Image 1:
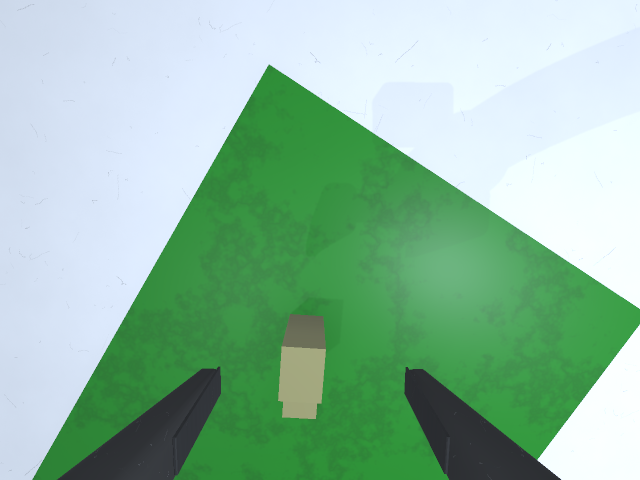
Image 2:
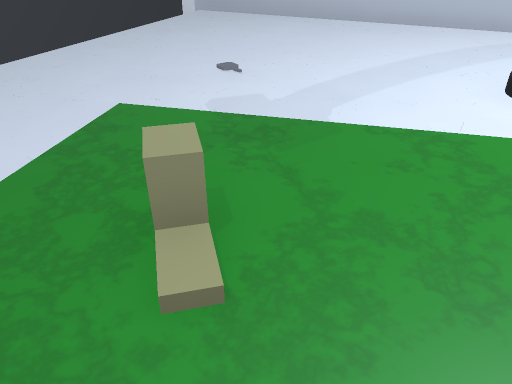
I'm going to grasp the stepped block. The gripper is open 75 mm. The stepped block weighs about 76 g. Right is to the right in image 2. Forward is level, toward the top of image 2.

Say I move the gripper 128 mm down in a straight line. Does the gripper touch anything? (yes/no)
yes
